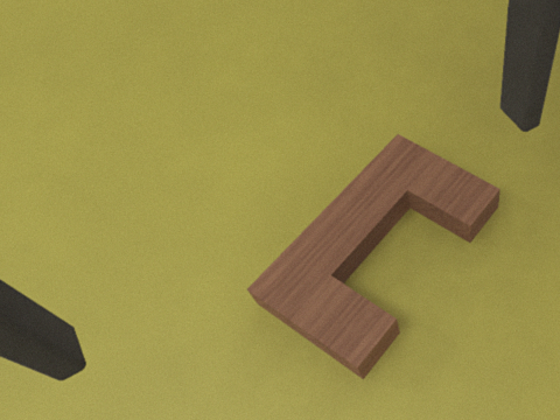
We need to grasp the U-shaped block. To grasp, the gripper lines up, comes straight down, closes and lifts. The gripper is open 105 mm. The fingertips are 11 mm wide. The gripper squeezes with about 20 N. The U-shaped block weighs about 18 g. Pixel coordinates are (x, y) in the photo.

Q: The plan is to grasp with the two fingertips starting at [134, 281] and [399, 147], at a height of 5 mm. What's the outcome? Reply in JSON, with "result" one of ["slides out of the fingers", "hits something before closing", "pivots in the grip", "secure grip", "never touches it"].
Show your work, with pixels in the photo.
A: Way in: a finger hits the U-shaped block at [403, 144].
Answer: {"result": "hits something before closing"}
